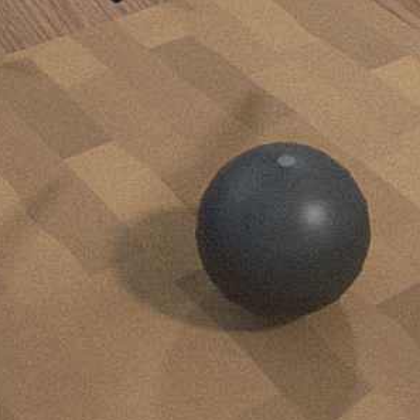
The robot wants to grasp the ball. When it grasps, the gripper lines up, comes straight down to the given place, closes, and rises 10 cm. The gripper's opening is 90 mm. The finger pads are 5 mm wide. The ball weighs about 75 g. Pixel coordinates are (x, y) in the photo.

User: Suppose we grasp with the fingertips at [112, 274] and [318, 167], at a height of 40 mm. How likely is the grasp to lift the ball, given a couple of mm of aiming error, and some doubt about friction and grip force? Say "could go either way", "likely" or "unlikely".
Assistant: could go either way
